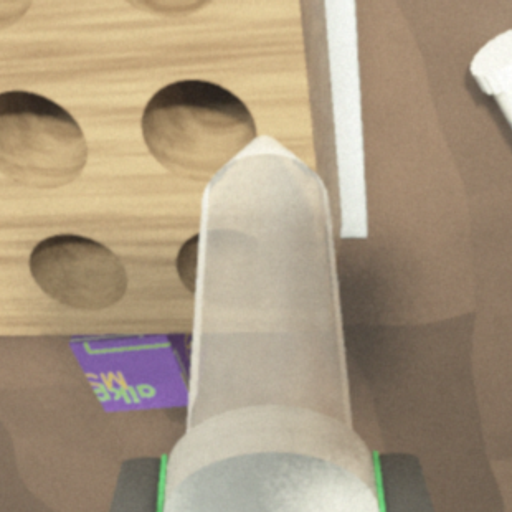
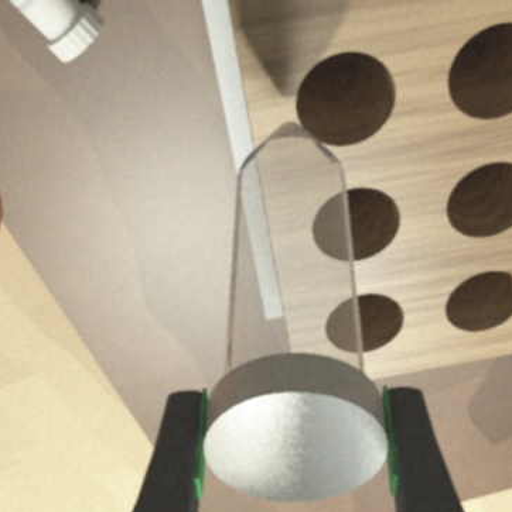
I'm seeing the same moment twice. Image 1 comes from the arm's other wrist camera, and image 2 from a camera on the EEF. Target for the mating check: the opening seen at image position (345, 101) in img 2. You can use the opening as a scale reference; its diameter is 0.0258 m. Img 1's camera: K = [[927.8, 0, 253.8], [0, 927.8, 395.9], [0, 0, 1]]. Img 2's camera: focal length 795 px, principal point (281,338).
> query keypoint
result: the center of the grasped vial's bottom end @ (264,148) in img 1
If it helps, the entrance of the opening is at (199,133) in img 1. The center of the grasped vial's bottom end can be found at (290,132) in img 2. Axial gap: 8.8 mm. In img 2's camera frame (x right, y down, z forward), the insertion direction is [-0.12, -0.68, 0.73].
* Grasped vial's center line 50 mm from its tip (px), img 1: (267,302)
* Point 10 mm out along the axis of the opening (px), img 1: (191,159)
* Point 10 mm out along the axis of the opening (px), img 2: (353,119)
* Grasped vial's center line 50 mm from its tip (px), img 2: (292,264)
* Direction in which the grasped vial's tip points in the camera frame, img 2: [0.00, -0.72, 0.70]
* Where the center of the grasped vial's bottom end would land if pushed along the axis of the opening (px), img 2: (285,115)
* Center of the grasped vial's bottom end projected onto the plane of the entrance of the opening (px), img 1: (269,125)
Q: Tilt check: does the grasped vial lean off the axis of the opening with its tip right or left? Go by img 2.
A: Right
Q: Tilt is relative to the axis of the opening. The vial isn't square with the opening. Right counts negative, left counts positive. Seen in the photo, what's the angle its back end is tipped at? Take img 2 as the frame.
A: 7°
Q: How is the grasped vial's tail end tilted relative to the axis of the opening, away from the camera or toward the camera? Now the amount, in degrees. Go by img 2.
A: 0°
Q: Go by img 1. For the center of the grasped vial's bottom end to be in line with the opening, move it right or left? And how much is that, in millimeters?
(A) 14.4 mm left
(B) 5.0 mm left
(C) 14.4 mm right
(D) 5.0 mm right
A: A
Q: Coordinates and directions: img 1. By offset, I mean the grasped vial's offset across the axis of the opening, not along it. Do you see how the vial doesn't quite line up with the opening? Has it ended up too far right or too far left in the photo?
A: It's ended up too far right.
